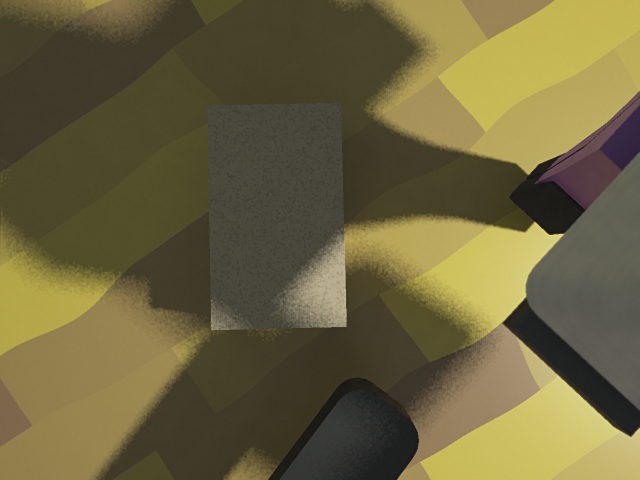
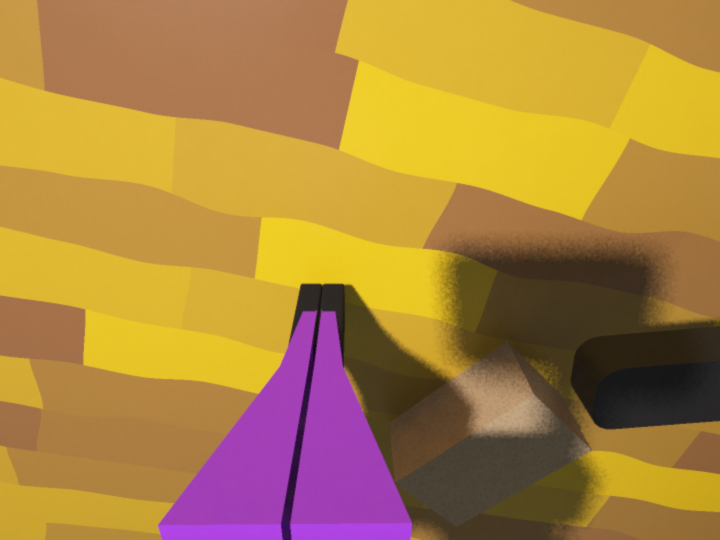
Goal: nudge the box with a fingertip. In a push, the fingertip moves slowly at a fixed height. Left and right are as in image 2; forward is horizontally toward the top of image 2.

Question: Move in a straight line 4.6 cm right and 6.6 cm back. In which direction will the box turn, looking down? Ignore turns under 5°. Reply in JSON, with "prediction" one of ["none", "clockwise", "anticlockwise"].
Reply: {"prediction": "anticlockwise"}
